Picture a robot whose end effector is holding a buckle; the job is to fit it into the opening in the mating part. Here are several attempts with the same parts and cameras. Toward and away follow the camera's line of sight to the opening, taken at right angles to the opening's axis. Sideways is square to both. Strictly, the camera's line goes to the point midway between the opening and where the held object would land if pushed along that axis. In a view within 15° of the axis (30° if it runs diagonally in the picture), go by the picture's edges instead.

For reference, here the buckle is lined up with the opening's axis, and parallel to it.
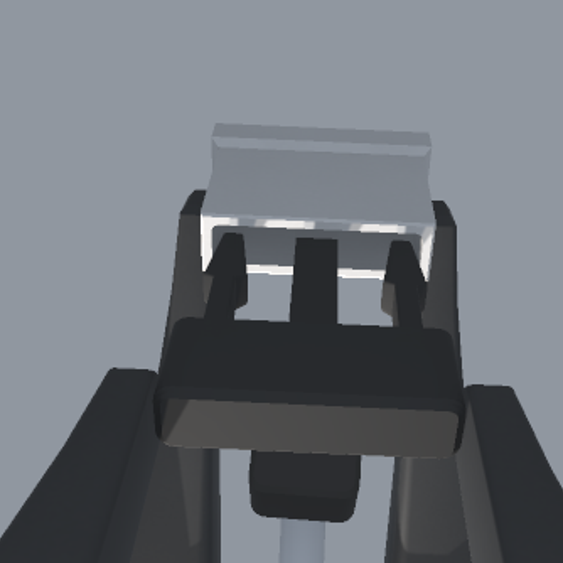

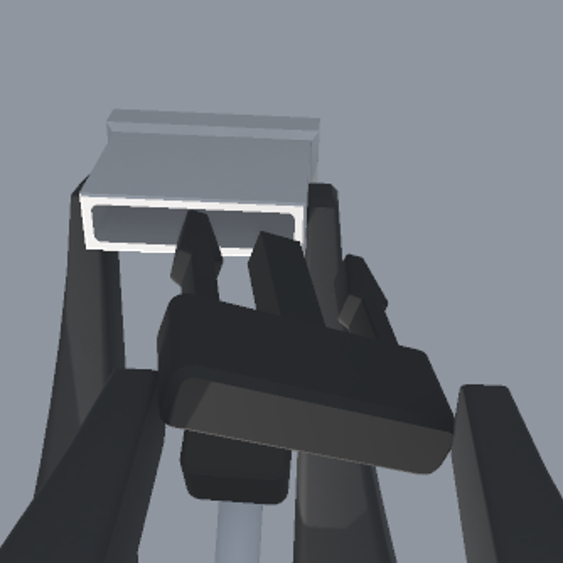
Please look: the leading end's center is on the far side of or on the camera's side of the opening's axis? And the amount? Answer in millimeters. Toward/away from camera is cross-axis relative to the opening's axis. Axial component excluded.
camera's side, 3.6 mm
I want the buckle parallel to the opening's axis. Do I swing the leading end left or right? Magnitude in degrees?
right, 11°
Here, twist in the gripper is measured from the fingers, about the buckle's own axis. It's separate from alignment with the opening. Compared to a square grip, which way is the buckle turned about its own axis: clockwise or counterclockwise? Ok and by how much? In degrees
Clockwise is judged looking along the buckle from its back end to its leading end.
clockwise, 20°
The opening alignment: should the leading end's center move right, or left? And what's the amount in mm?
left, 12.8 mm
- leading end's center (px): (273, 251)
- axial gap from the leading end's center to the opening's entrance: 8.4 mm

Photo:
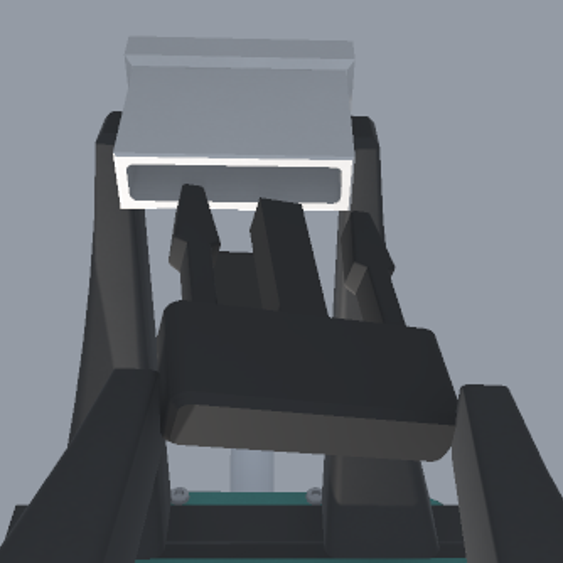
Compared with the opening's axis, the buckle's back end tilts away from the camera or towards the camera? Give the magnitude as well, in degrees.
0°
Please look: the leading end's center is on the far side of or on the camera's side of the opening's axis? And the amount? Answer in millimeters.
far side, 0.1 mm
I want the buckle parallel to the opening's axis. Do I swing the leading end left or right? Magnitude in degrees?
right, 7°
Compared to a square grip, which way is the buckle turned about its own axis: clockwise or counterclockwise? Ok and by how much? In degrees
clockwise, 15°
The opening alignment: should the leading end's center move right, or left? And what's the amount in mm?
left, 6.1 mm
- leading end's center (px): (274, 215)
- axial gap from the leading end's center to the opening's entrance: 7.1 mm

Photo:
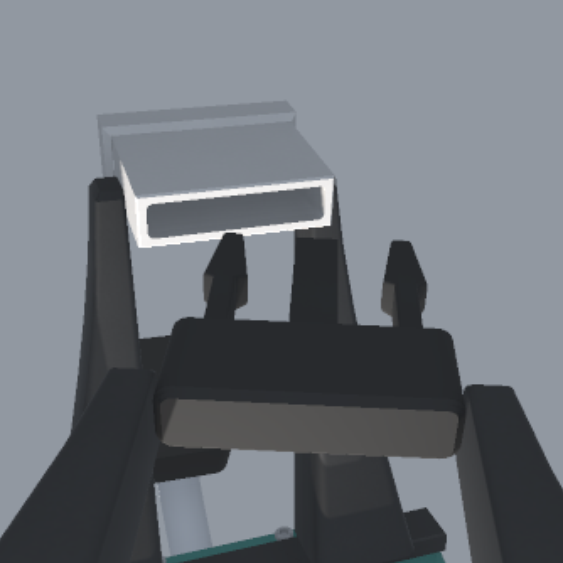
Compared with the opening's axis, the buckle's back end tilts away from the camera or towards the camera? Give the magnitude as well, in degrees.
towards, 11°
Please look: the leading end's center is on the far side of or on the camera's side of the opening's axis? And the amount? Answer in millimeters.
camera's side, 1.8 mm
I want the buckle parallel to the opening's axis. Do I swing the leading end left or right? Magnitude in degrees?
left, 17°
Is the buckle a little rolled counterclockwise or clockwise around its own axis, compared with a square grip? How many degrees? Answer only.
0°
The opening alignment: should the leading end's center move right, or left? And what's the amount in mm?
left, 7.1 mm
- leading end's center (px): (316, 254)
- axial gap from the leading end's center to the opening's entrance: 25.7 mm

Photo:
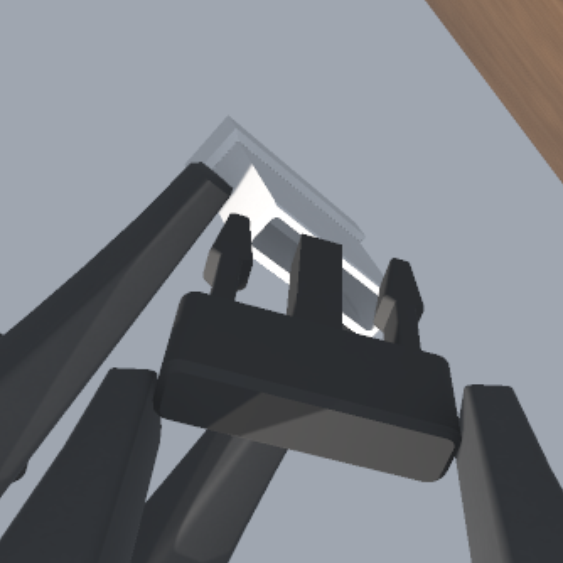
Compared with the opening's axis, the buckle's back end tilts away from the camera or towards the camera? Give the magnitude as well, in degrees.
towards, 10°
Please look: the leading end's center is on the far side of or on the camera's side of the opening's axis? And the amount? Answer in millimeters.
camera's side, 16.5 mm
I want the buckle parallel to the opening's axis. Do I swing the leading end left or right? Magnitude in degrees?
left, 16°
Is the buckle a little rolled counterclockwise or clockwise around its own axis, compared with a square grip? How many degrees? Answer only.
clockwise, 15°
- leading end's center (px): (316, 254)
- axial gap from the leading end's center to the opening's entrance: 16.0 mm

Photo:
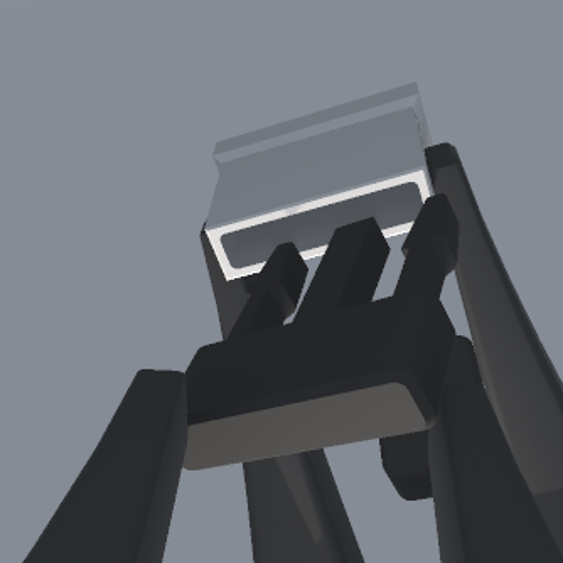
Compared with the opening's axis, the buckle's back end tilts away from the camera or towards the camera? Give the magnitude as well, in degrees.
away, 6°
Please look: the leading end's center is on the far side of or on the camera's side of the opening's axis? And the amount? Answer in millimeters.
camera's side, 2.0 mm
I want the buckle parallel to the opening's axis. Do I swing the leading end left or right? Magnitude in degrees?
left, 14°
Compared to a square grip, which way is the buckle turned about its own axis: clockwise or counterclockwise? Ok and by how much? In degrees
counterclockwise, 30°
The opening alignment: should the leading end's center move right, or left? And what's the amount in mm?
left, 6.5 mm
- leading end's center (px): (364, 236)
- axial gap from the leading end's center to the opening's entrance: 7.4 mm

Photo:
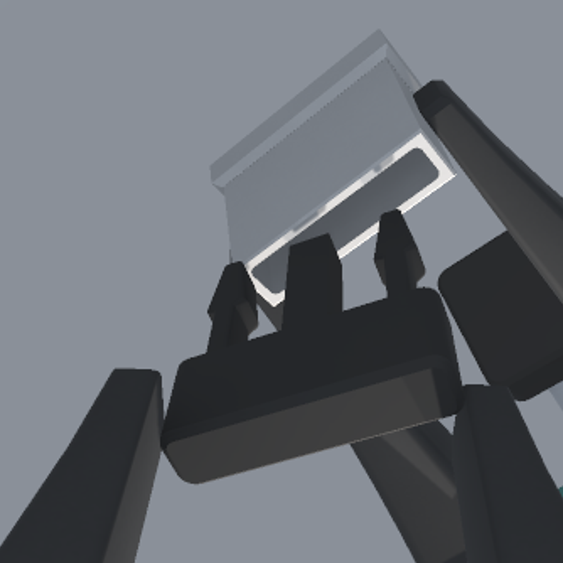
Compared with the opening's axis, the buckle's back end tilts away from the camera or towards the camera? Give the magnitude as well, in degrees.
towards, 7°
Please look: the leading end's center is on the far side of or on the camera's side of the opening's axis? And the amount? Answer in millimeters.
far side, 2.5 mm
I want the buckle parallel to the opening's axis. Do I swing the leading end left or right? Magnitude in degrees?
left, 8°
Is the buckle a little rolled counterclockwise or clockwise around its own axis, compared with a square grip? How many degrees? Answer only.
counterclockwise, 23°
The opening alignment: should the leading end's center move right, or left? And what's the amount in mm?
right, 5.1 mm
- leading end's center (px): (316, 254)
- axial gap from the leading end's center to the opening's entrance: 2.2 mm
